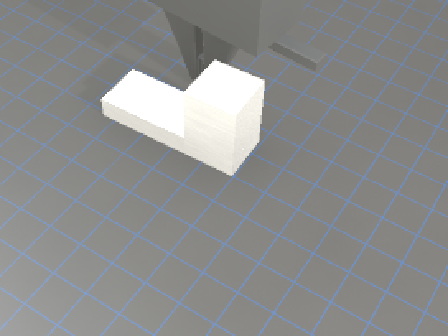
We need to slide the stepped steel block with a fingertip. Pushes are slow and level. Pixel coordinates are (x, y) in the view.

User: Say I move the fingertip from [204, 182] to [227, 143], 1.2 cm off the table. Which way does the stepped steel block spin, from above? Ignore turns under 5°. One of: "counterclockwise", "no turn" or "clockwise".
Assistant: counterclockwise
